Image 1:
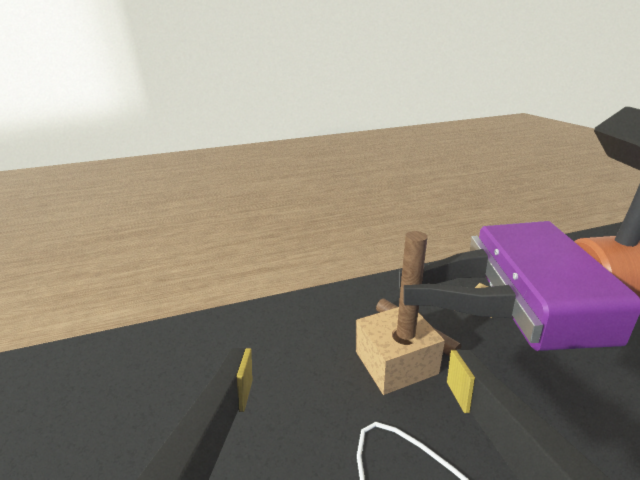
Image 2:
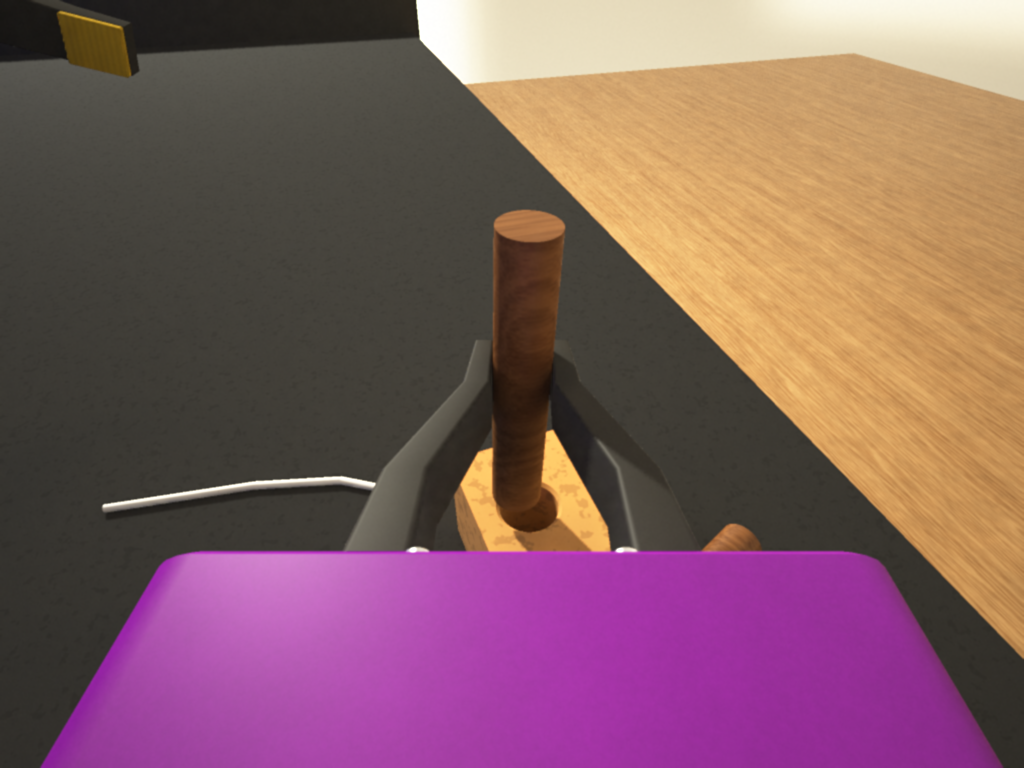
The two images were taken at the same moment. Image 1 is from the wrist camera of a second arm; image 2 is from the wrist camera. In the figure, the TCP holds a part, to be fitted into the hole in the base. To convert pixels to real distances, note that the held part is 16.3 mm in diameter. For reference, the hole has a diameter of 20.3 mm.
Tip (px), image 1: [406, 333]
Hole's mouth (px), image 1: [404, 335]
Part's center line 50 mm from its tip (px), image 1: [411, 285]
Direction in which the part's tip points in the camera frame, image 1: [0.03, 0.89, 0.46]
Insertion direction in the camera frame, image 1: [0.04, 0.87, 0.49]
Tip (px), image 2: [516, 491]
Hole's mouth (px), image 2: [529, 505]
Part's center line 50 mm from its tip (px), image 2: [522, 377]
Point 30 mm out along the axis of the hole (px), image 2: [529, 444]
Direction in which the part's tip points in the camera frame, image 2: [-0.04, 0.76, 0.65]
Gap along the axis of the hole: 7.0 mm
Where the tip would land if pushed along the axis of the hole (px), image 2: [516, 505]
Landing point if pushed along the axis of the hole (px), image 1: [405, 339]
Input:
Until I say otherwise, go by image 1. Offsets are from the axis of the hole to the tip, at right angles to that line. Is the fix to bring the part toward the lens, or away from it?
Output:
Away from the lens, 4.2 mm.
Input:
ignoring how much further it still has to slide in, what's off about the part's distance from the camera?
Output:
it's too close
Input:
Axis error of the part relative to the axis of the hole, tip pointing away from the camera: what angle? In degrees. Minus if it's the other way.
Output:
-2.3
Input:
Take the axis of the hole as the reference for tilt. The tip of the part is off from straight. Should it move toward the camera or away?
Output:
away
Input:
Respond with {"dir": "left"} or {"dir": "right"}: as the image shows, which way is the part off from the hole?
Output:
{"dir": "right"}
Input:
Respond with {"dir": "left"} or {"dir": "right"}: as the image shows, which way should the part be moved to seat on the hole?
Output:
{"dir": "left"}
